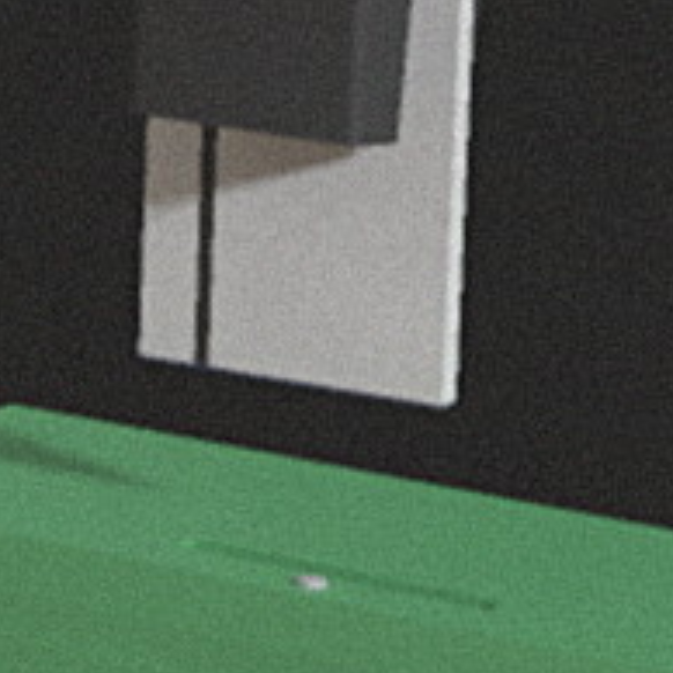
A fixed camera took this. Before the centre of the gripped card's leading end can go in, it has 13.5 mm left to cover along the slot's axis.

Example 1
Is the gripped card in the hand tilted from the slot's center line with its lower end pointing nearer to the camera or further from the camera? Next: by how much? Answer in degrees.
Further, 2°

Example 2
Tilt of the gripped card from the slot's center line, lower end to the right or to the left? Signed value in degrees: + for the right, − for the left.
+1

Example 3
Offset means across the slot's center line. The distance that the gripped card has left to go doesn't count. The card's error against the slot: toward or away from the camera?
Away
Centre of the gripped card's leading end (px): [293, 381]
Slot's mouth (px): [335, 572]
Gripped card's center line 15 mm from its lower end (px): [301, 182]
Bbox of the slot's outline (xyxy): [175, 537, 503, 610]
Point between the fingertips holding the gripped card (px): [296, 125]
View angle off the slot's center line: 75°
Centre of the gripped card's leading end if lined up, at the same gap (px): [347, 392]
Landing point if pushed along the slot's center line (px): [282, 560]
